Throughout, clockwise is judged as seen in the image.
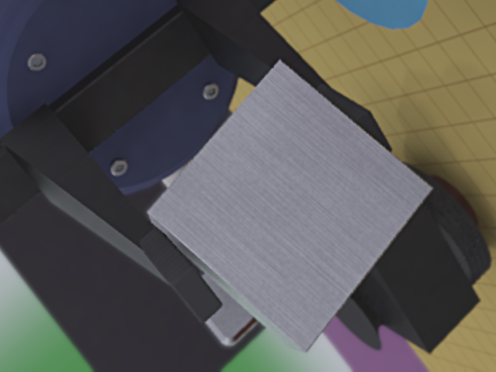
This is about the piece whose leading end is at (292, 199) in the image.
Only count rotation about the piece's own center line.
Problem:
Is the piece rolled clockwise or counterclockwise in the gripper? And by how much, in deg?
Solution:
9° counterclockwise

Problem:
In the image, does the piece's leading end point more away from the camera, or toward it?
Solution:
toward
